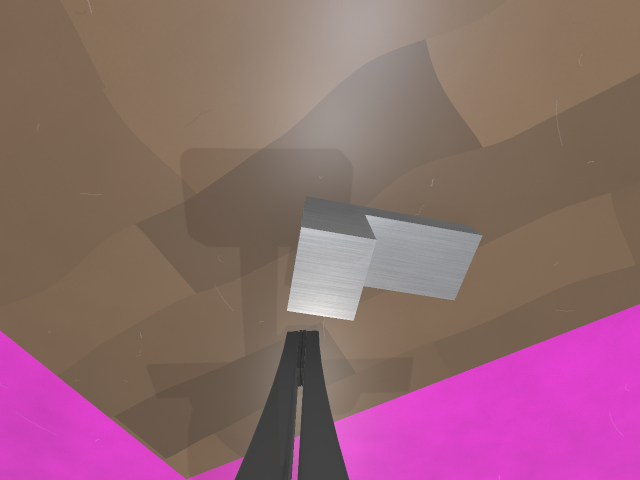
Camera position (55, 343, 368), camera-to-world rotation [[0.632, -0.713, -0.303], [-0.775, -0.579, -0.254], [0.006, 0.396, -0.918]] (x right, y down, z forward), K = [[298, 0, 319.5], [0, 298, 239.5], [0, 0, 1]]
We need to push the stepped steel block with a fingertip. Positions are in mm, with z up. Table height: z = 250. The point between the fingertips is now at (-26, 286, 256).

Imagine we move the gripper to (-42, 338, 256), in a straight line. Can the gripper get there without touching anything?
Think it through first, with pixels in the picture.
Path of the gripper's tip: (303, 338) to (189, 302)
Height above the table: 6 mm to 6 mm
Nothing is in the way.
Answer: Yes.
